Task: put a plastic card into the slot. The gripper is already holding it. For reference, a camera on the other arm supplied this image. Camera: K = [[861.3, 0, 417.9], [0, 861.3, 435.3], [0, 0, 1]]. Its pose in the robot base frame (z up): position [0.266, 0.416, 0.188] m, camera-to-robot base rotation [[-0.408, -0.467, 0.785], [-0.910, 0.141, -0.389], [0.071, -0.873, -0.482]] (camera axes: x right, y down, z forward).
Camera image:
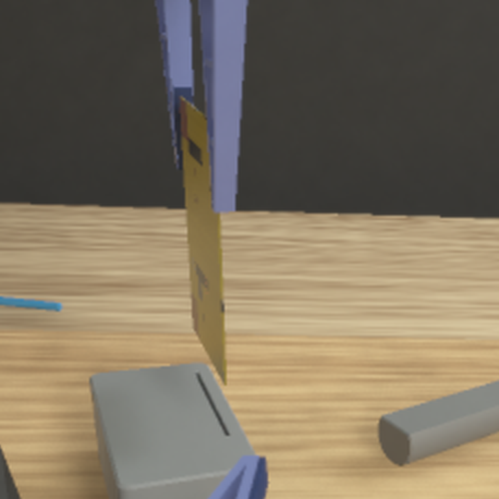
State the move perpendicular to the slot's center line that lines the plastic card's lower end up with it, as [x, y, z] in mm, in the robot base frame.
[0.0, 0.1, 0.0]
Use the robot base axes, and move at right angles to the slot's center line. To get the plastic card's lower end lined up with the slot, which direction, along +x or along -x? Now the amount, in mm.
0 mm
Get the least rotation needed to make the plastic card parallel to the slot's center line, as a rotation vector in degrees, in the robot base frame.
[0, 0, 0]
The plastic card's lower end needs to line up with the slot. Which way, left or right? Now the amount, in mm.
0 mm
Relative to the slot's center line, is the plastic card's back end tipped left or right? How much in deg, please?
0 deg
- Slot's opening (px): (210, 401)
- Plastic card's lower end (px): (208, 355)
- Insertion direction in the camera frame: [-0.07, 0.87, 0.48]
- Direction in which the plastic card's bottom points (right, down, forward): [-0.07, 0.87, 0.48]
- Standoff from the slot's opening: 19 mm
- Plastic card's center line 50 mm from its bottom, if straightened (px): (202, 220)
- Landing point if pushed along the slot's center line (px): (211, 401)
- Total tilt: 0 deg
